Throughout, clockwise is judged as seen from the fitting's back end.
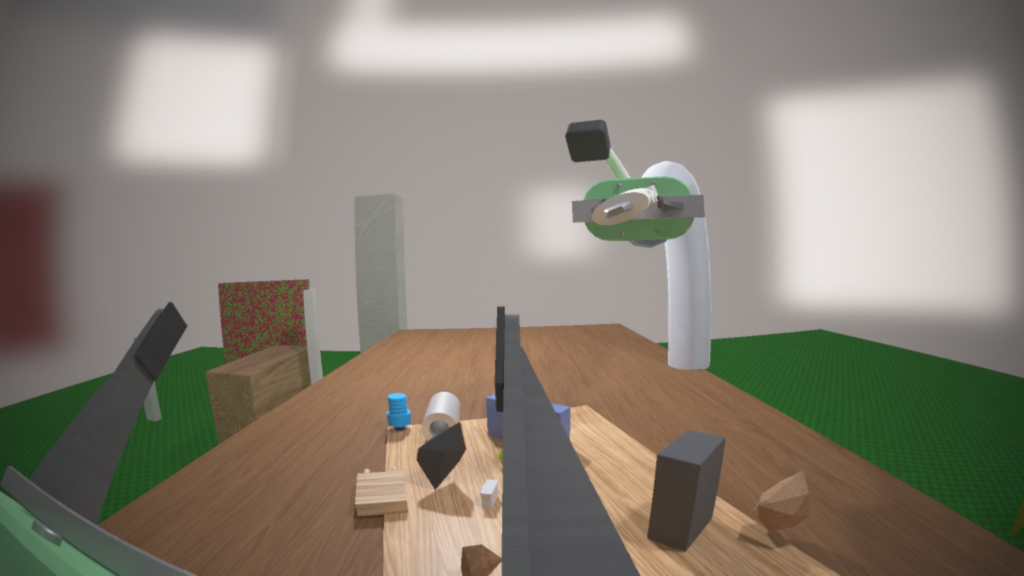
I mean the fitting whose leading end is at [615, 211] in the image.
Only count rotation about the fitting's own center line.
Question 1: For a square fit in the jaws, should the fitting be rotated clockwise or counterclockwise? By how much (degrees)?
counterclockwise, 18°
